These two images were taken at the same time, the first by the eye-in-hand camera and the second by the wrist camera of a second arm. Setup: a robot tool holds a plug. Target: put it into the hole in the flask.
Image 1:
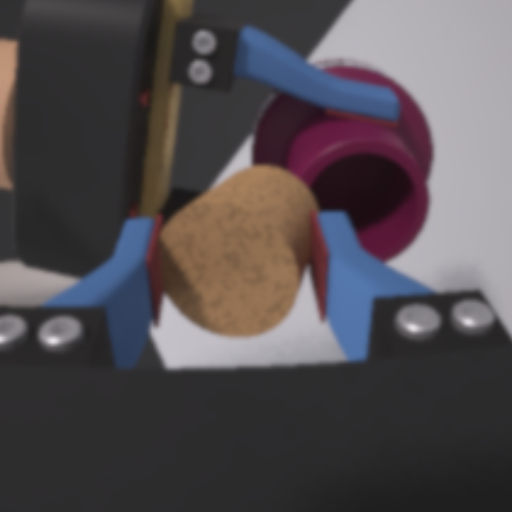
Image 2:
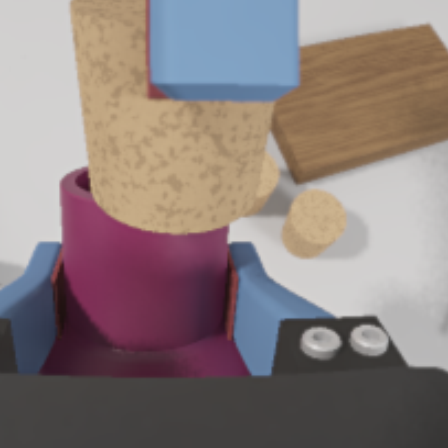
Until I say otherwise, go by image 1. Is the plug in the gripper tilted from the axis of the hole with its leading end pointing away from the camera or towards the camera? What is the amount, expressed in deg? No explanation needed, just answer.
Away, 5 degrees

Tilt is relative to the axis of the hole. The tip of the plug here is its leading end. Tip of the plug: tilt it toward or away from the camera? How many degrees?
Toward, 5°
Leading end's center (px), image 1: (265, 218)
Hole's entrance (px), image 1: (362, 207)
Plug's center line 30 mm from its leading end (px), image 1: (226, 270)
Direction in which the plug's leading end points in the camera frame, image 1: [0.34, -0.33, 0.88]
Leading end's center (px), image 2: (174, 184)
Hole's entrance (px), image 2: (145, 178)
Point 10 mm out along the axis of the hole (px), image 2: (145, 133)
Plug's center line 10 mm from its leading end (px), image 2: (176, 131)
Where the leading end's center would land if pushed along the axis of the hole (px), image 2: (173, 216)
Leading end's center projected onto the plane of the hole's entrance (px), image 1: (265, 209)
